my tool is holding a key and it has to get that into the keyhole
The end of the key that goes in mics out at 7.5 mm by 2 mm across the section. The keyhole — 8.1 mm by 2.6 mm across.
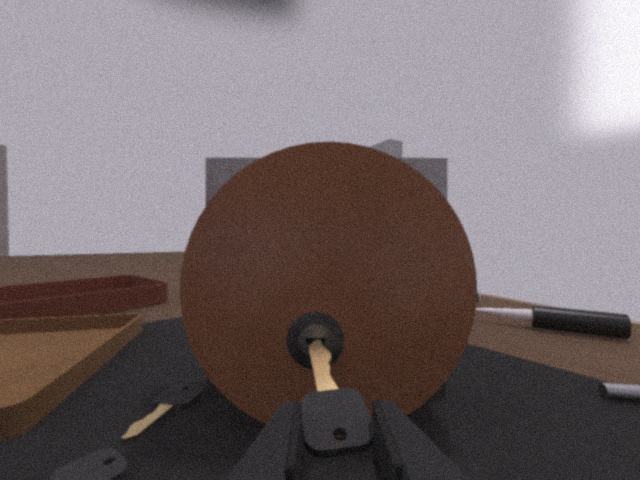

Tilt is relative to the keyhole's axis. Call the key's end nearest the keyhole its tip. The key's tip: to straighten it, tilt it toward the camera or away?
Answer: Away, by 18°.
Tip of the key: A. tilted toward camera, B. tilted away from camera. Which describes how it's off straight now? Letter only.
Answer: A
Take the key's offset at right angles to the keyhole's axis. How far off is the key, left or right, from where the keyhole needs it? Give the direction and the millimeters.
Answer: 1 mm right
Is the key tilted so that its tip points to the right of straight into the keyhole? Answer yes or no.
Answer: no
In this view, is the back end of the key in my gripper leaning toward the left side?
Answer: No
